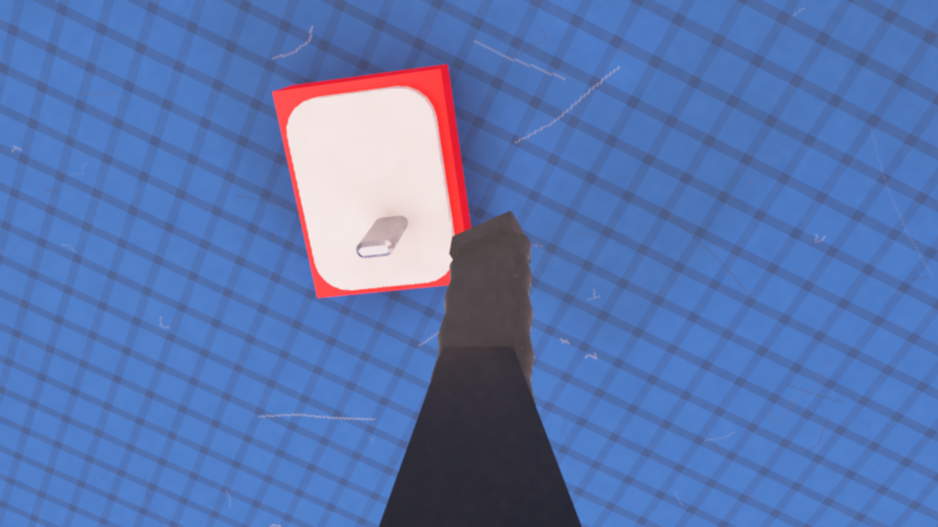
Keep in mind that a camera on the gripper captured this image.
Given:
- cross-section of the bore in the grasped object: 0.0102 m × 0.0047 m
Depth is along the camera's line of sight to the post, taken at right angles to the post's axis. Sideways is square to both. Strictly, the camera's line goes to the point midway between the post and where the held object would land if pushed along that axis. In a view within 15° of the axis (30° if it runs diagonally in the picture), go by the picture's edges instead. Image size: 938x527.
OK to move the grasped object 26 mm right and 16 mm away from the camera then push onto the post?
Not yet. That move goes the wrong way. Swing the grasped object's rear end 5° left and 9° toward the camera, pivoting on its leading end. Roll it 19° clockwise, as seen from its rear end. Shift the grasped object 26 mm left and 16 mm away from the camera. Then guide it straight on.
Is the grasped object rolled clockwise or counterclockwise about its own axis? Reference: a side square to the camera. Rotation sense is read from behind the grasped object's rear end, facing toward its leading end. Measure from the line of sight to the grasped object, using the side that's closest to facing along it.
counterclockwise
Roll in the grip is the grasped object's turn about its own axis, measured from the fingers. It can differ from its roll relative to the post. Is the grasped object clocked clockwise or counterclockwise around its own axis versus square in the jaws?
counterclockwise
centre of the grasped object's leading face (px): (491, 241)
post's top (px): (373, 250)
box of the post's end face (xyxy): [359, 245, 388, 255]
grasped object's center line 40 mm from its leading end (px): (484, 333)
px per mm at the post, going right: 3.9
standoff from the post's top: 2 mm
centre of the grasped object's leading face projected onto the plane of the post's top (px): (491, 238)
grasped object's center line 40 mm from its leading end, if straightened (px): (478, 302)
